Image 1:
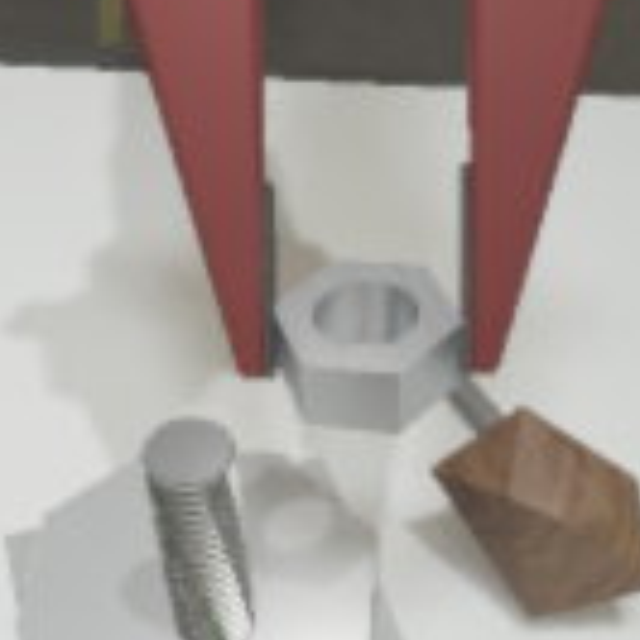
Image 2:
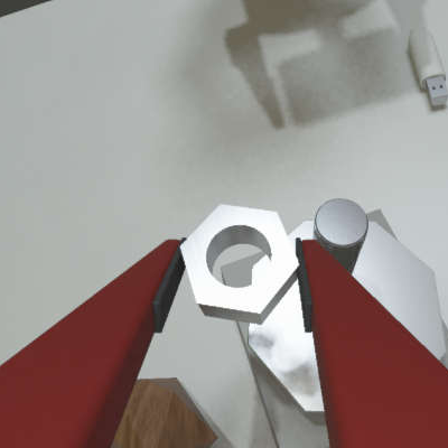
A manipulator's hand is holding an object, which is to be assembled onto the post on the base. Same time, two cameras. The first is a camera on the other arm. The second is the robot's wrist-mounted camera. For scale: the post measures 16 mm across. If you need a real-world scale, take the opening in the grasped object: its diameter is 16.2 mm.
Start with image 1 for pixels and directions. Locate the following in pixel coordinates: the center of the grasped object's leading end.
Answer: (366, 375)
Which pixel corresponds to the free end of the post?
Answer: (187, 449)
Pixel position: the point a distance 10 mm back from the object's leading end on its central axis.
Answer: (365, 330)
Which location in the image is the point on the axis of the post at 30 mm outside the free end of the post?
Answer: (166, 315)
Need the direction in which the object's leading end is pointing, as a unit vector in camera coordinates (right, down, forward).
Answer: [0.20, 0.67, 0.71]
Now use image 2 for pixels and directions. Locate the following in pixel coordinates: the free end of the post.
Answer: (341, 221)
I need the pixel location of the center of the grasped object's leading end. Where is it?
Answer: (242, 272)
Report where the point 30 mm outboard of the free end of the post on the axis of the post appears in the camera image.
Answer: (354, 165)
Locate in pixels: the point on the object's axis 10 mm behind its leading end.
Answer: (239, 260)
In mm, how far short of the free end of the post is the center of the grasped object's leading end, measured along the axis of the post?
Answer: 2 mm
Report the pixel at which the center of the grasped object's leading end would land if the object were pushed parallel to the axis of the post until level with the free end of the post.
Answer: (242, 274)
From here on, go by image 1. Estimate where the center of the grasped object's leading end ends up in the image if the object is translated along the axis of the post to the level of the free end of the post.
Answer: (366, 382)
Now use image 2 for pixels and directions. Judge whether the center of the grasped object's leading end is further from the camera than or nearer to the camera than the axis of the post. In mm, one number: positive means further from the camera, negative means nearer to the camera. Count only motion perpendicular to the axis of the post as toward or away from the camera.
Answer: -17
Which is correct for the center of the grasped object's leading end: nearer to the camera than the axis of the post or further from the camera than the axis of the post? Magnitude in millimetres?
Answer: 17 mm nearer
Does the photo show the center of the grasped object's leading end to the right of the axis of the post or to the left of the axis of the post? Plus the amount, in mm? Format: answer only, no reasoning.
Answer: 27 mm left
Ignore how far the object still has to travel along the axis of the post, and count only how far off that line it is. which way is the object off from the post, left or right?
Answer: left
